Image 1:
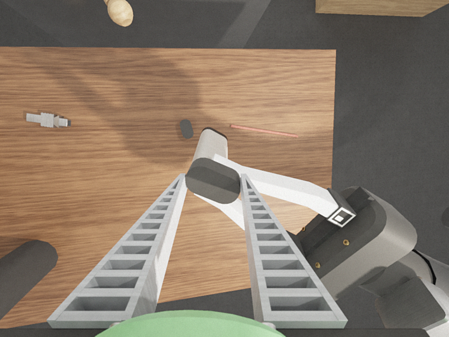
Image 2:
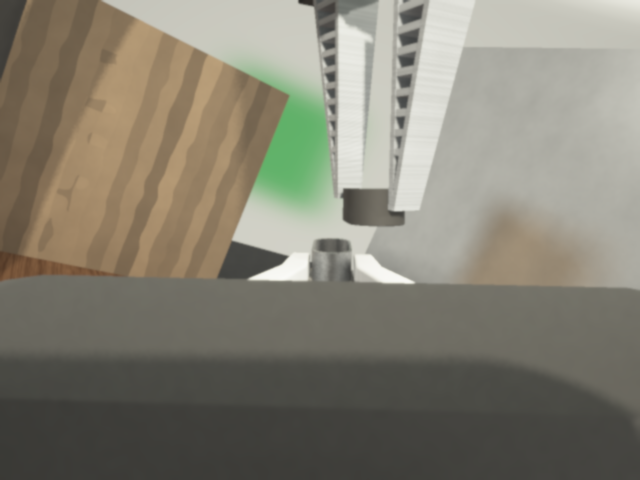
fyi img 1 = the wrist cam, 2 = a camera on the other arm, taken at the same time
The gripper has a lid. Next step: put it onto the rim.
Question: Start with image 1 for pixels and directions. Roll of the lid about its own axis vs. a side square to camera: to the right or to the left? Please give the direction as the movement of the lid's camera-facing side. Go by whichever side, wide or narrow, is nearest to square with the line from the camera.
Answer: Right
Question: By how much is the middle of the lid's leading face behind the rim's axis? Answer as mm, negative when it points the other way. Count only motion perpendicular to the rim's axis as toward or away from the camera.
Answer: -15.4
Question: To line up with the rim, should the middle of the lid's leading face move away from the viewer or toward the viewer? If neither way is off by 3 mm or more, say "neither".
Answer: Away
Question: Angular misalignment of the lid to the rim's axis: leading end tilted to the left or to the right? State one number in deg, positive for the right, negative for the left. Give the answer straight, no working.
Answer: 4
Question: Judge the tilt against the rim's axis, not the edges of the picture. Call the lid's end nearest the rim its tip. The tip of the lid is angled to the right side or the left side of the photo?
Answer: It is angled to the right side.
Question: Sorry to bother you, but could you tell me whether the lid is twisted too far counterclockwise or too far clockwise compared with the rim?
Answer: Counterclockwise
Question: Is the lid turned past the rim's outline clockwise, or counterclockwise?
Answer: counterclockwise
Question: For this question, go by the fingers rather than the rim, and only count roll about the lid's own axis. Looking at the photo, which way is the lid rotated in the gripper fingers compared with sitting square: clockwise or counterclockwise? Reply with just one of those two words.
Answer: clockwise
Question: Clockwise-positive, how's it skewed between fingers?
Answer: +23°
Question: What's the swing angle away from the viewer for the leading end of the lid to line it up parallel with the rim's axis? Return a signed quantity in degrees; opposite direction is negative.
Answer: -1
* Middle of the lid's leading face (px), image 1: x=215, y=175
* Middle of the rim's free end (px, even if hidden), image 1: x=207, y=185
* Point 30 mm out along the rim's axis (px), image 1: x=203, y=210
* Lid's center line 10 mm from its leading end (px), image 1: x=213, y=183
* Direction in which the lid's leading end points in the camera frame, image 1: [0.08, -0.46, 0.89]
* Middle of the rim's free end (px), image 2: x=331, y=245
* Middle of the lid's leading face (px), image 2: x=372, y=222
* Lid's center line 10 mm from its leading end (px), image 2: x=372, y=197
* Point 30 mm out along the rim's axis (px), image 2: x=333, y=171
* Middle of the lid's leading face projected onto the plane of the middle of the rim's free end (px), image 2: x=371, y=245
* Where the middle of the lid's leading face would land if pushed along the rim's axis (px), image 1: x=215, y=169
